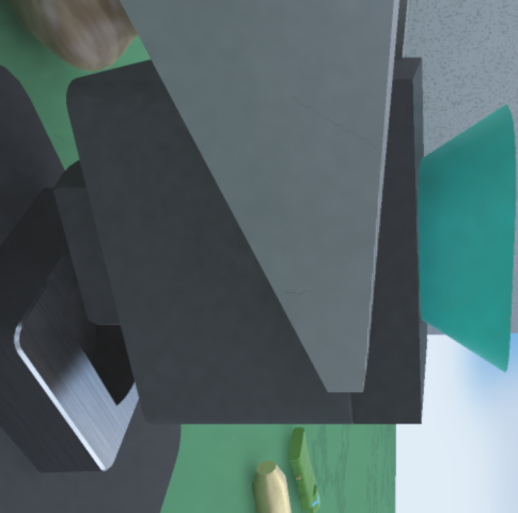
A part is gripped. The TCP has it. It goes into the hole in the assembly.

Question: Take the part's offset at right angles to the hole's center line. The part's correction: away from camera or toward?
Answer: Away from the camera.

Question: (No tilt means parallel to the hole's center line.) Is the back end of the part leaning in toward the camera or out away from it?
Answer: toward

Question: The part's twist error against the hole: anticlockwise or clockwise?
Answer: The twist error is clockwise.

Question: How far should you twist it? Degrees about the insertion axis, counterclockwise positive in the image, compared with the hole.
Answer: +18

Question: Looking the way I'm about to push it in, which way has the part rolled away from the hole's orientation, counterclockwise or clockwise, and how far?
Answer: Clockwise, 18°.

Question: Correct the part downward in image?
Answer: Yes

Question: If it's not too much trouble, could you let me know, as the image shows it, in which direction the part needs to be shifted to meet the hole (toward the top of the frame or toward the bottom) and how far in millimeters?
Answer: Toward the bottom of the frame, 16 mm
